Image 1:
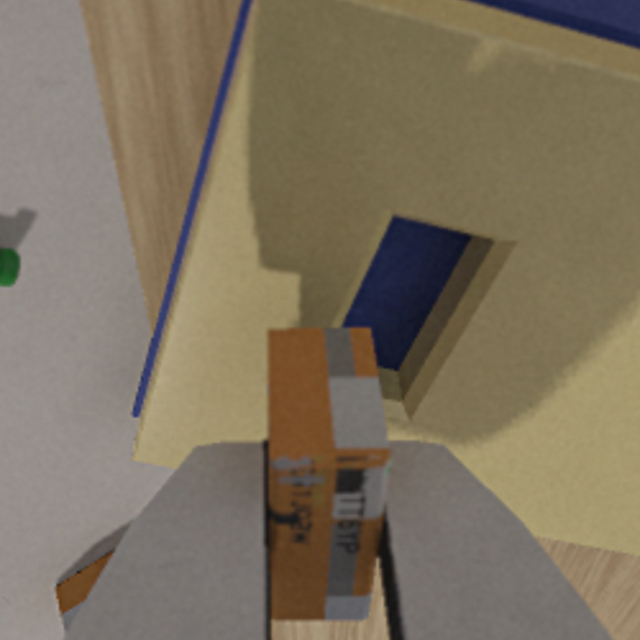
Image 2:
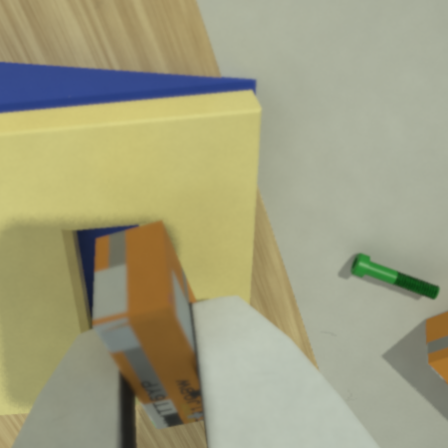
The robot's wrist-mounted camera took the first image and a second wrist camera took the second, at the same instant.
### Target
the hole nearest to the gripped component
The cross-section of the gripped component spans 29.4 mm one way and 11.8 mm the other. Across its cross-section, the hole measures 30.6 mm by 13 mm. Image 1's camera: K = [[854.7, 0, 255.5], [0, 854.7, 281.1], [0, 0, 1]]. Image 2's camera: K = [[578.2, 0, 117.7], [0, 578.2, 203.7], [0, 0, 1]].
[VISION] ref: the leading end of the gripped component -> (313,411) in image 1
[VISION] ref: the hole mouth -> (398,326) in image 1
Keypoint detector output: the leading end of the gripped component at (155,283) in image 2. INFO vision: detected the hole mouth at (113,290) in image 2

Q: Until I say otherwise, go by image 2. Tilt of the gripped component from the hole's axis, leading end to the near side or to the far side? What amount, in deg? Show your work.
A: Leading end at (155,283)
20 mm back along its center line: (162,376)
If it were straight, that would be at (165,372)
The difference has a component of 4.2 px to the far side
At about 4.09 px/mm, that's 4.2 / 4.09 = 1.0 mm
Its rear end leans asin(1.0 / 20) = 3° that way, so its leading end points to the near side
=> 3° to the near side

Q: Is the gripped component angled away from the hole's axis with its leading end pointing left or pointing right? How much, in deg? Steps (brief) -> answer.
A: Leading end at (155,283)
20 mm back along its center line: (162,376)
If it were straight, that would be at (165,372)
The difference has a component of 3.0 px left
At about 6.4 px/mm, that's 3.0 / 6.4 = 0.5 mm
Its rear end leans asin(0.5 / 20) = 1° that way, so its leading end points right
=> 1° right

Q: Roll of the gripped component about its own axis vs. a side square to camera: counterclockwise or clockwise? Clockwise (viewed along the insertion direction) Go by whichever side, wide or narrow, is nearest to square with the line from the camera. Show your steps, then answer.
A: Across its leading end, its midline runs from (129,289) to (182,276)
Square to the camera, that would run from (127,284) to (183,281)
So it's rolled about 15° counterclockwise
=> counterclockwise

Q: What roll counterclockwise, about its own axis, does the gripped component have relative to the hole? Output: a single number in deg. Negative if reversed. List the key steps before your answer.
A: Across its leading end, its midline runs from (129,289) to (182,276)
Matched to the hole, that would run from (127,284) to (183,281)
So it's rolled about 15° counterclockwise
=> 15

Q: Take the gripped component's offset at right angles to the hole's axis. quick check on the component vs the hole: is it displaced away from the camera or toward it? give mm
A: toward the camera, 9.6 mm

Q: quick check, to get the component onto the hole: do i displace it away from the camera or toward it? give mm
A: away from the camera, 9.6 mm
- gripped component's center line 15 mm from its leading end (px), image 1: (321,510)
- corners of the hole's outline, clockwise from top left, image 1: (394,223), (498,248), (402,411), (314,393)
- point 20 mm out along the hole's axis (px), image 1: (415,453)
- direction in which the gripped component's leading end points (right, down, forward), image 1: [0.00, -0.62, 0.78]
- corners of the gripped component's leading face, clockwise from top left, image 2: (101,237), (158,221), (202,322), (152,334)
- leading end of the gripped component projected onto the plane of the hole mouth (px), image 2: (152,252)
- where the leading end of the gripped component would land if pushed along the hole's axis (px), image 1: (312,361)

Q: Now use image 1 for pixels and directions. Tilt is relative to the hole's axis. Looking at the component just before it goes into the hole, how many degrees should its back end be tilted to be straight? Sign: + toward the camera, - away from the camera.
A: -2°

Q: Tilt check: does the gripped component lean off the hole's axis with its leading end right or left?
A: left

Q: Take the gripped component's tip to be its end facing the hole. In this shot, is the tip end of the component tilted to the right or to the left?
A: It's tilted to the left.
